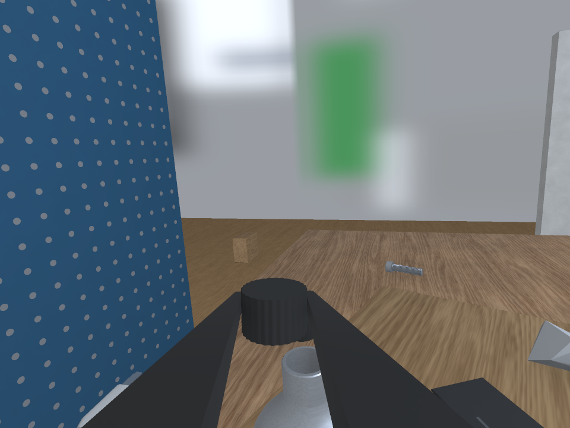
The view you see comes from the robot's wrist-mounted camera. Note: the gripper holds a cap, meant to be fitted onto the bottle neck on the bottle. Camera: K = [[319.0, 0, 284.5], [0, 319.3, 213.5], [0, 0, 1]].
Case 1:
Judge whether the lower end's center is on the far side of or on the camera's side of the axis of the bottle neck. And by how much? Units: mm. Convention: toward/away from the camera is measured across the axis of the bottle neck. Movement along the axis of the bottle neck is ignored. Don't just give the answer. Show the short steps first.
Lower end at (274, 329), bottle neck at (305, 360)
Gap along the axis ≈ 13.5 mm
Pushed straight on, it lands at (276, 357)
Its miss has a component of 4.1 px away from the camera
Scale that way ≈ 1.48 px/mm
Offset = 4.1 / 1.48 = 2.8 mm
Final answer: Far side, 2.8 mm
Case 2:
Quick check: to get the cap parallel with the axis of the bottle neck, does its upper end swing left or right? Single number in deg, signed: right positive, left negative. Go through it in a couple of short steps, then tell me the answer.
Lower end at (274, 329)
10 mm back along its center line: (274, 306)
If it were straight, that would be at (272, 306)
The difference has a component of 1.3 px right
At about 2.4 px/mm, that's 1.3 / 2.4 = 0.5 mm
Its upper end leans asin(0.5 / 10) = 3° that way, so its lower end points left
Final answer: -3
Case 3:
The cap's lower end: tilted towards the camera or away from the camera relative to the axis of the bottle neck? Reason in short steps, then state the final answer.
Lower end at (274, 329)
10 mm back along its center line: (274, 306)
If it were straight, that would be at (272, 306)
The difference has a component of 0.8 px away from the camera
At about 1.12 px/mm, that's 0.8 / 1.12 = 0.7 mm
Its upper end leans asin(0.7 / 10) = 4° that way, so its lower end points towards the camera
Final answer: Towards
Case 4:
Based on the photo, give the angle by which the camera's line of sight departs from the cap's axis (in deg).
64°
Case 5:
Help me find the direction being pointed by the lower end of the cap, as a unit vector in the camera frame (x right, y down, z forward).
[0.00, 0.99, 0.11]
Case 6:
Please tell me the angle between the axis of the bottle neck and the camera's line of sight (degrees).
55°
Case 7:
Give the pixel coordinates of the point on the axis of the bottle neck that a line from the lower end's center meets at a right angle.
(304, 330)
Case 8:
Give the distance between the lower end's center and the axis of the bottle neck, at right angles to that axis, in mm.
12.7 mm
